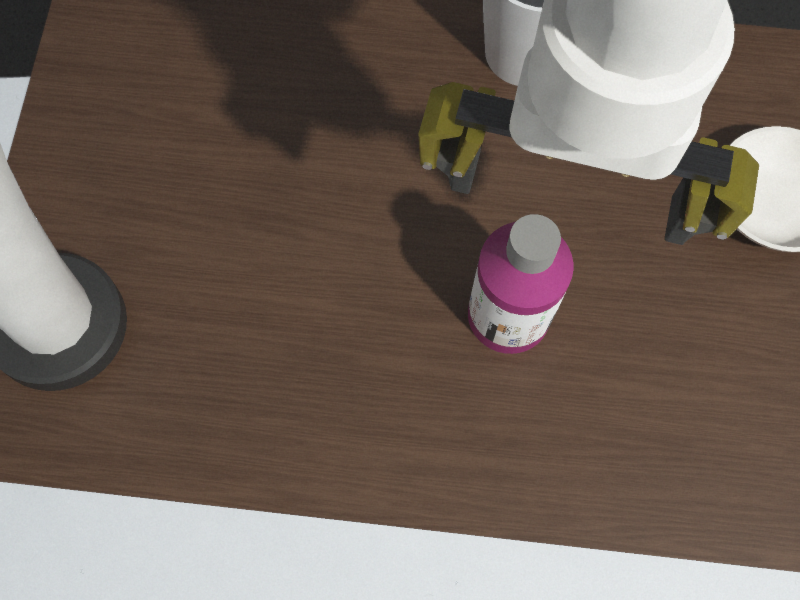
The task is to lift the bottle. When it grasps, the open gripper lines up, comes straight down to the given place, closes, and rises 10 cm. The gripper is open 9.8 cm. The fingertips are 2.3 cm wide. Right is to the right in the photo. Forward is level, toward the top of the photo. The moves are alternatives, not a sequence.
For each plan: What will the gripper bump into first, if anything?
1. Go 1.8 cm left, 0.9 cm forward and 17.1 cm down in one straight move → The bottle
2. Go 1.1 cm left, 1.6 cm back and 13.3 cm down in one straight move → The bottle
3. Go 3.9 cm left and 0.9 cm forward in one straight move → Nothing
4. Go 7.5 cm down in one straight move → Nothing
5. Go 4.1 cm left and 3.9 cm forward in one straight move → Nothing
